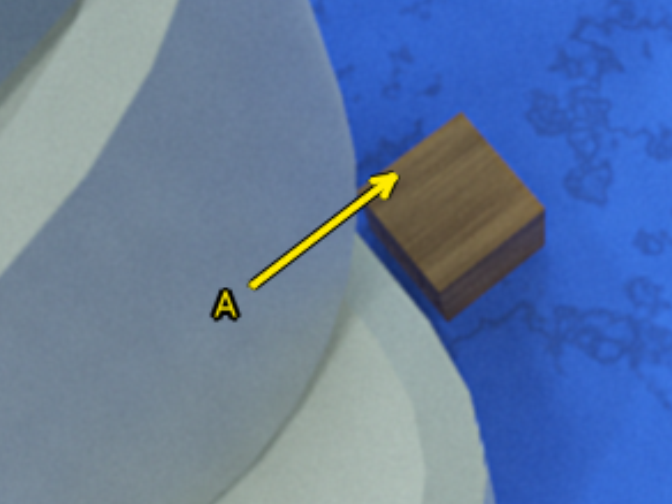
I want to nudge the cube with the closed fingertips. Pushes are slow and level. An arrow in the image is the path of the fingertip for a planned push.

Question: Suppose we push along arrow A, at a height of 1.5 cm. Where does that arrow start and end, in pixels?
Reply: From (252, 285) to (393, 177)

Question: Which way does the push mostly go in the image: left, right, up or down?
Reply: right

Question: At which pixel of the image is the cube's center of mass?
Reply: (454, 219)

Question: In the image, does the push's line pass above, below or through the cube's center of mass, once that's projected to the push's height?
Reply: Above it

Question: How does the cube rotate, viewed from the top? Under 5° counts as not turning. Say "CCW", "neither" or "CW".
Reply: CW
